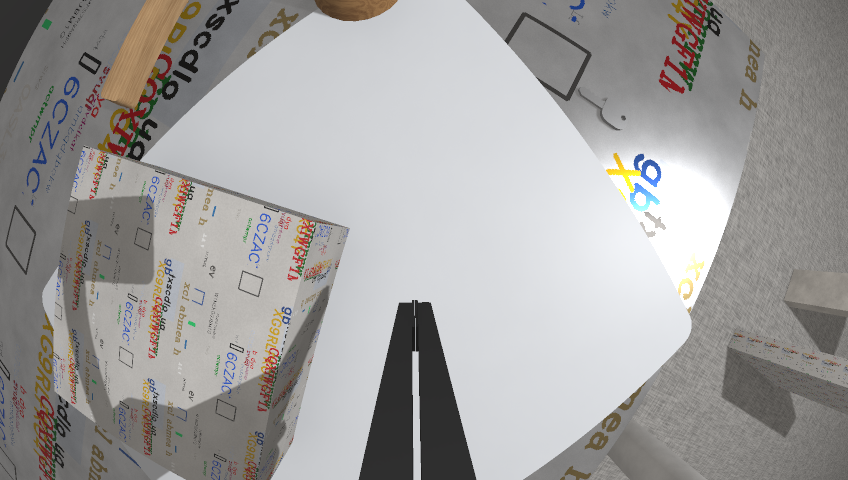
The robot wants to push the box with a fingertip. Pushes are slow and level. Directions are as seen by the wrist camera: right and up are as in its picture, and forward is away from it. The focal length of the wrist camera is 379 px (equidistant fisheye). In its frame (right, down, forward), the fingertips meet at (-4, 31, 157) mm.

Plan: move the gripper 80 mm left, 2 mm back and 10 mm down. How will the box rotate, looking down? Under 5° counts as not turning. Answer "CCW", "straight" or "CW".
straight

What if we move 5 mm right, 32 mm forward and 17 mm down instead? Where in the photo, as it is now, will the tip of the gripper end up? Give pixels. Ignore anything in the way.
(425, 334)

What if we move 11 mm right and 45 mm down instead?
(440, 409)

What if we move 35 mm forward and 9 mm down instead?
(416, 317)

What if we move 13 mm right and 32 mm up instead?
(446, 237)

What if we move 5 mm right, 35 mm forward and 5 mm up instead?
(426, 290)

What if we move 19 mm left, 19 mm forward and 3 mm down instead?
(374, 311)

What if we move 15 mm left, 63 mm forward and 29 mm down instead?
(392, 339)
